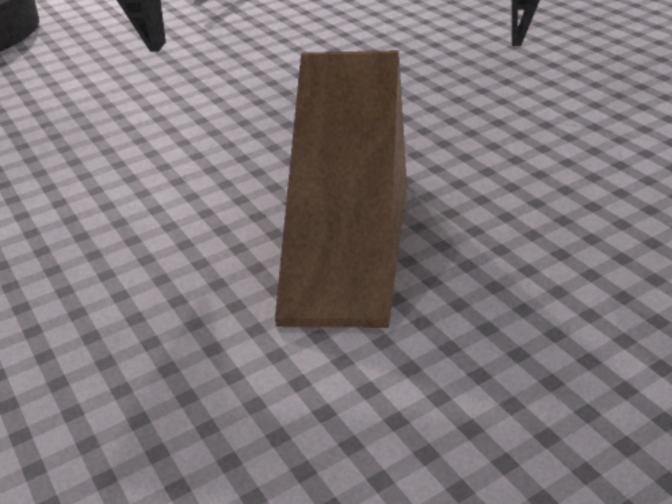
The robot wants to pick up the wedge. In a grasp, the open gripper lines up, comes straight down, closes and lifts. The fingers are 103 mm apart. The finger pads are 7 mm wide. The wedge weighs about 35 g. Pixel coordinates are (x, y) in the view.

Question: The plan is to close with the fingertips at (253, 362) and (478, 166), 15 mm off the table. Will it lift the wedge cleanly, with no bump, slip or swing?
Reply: No.
